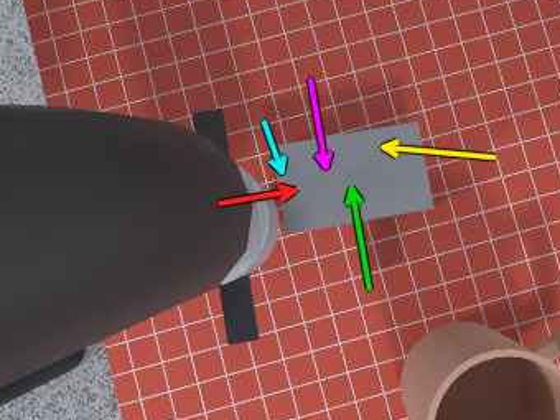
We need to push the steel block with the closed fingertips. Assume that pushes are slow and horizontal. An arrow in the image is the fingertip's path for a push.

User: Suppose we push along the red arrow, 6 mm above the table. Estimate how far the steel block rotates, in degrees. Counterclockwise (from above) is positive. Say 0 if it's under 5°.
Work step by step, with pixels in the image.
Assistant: The push goes from [220, 203] to [294, 190].
In the image, it goes mostly right.
The center of mass is at [351, 179].
The push's line passes through the center of mass.
Pushing right, through the center of mass, slides it with almost no turn.
Answer: 0
